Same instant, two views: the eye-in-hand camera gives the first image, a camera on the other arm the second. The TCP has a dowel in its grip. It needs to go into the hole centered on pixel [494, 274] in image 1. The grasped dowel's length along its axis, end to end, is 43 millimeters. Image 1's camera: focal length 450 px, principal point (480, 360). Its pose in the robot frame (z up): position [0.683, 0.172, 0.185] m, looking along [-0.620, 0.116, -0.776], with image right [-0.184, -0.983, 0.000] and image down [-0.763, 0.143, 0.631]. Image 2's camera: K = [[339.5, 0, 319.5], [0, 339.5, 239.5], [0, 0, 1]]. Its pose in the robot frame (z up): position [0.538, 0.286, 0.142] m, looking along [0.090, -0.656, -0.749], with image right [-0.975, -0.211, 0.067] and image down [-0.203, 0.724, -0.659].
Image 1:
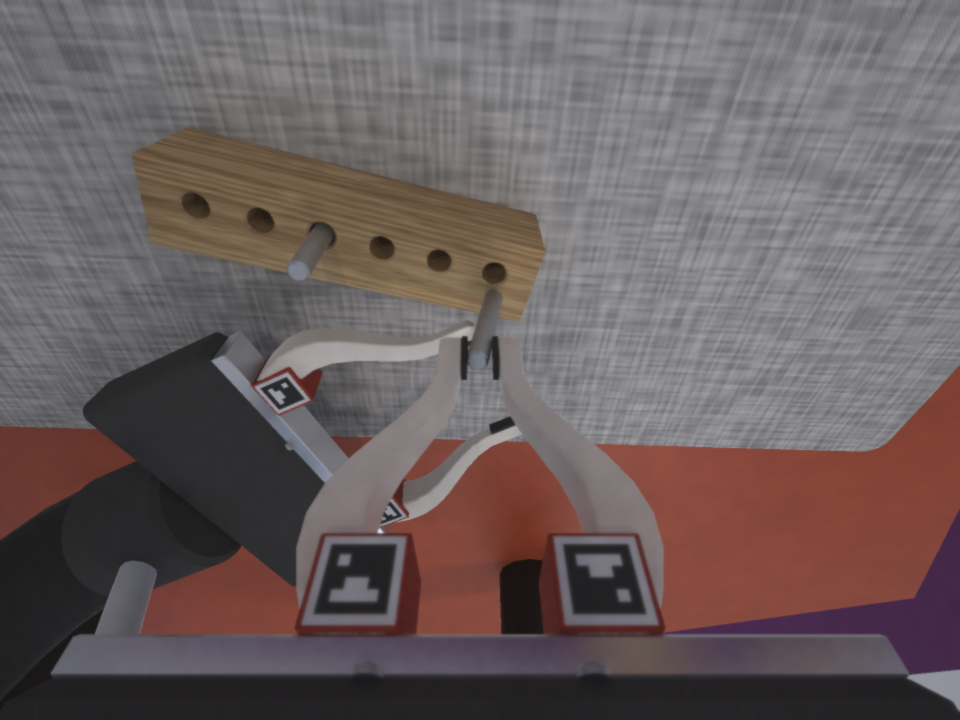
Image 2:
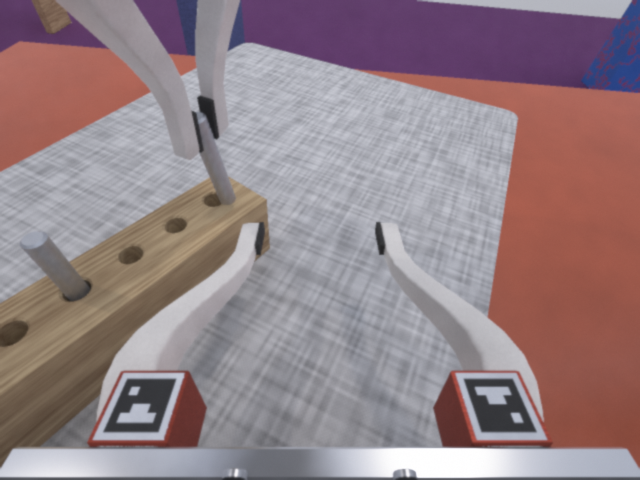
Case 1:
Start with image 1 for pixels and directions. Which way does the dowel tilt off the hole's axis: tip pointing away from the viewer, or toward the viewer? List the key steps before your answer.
If it were straight, the dowel would be seen about 31° from end-on
It's seen about 28° from end-on
Its back end leans 31 - 28 = 3° toward the viewer, so its tip points away from the viewer
Answer: away

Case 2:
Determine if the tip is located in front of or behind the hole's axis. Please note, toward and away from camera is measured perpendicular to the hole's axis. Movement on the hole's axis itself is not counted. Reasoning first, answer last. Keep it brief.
Image 1: tip at (493, 296), hole at (494, 274)
Image 2: tip at (228, 200), hole at (213, 198)
Let g be the gap along the axis, d the offset away from image 1's camera, and s the offset to the right in image 1
s ≈ -0.5 mm
In image 1 it looks 8.3 mm out along the axis: 0.48 g + 0.88 d = 8.3
In image 2 it looks -1.7 mm out along the axis: 0.76 g - 0.41 d + 0.51 s = -1.7
Solving: g = 2.5 mm, d = 8.1 mm
Answer: behind
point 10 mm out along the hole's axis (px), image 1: (494, 288)
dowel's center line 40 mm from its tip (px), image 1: (478, 357)
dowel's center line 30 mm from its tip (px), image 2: (206, 146)
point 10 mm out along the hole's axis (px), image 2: (209, 181)
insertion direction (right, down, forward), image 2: [-0.07, 0.66, 0.75]
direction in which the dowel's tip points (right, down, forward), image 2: [0.05, 0.57, 0.82]
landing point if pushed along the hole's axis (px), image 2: (229, 204)
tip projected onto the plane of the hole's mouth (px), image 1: (493, 293)

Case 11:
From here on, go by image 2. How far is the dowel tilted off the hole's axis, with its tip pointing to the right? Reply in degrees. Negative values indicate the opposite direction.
8

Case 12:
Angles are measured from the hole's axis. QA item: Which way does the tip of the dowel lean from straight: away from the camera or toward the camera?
The tip leans 4° away from the camera.

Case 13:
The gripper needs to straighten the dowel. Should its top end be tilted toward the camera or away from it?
away

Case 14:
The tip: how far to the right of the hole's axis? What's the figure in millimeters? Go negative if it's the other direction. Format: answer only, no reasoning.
6.1

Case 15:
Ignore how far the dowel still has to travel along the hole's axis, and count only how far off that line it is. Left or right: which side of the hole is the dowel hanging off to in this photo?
right
